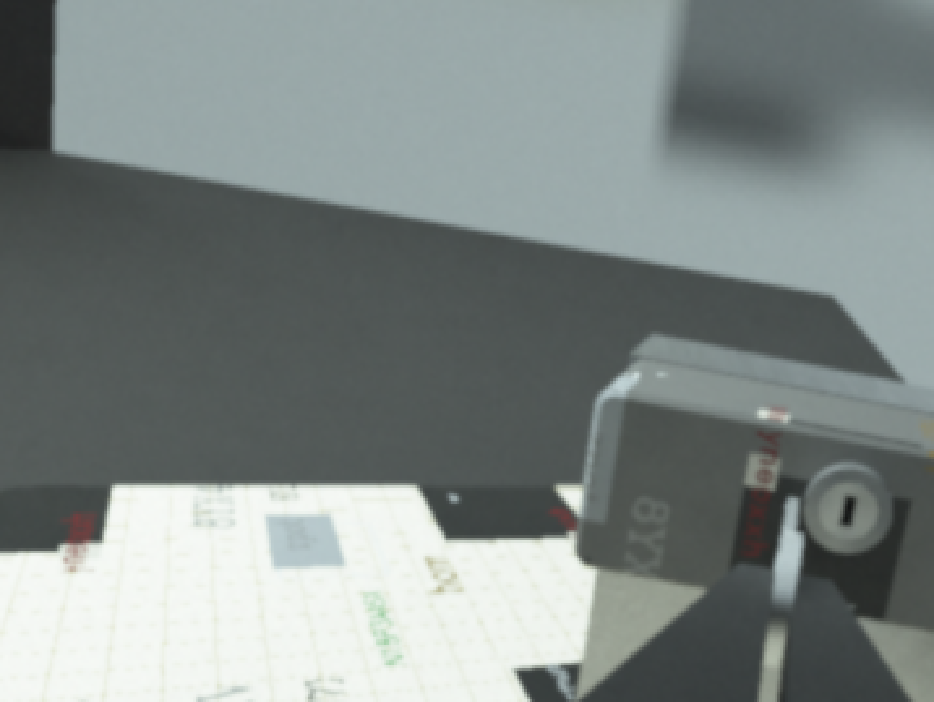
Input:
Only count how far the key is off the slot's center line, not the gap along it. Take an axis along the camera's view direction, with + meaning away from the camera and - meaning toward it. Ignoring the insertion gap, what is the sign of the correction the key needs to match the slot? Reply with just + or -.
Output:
+

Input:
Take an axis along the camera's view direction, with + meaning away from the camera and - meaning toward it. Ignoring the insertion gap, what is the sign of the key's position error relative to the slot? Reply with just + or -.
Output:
-

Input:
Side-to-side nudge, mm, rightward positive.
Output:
11.4 mm
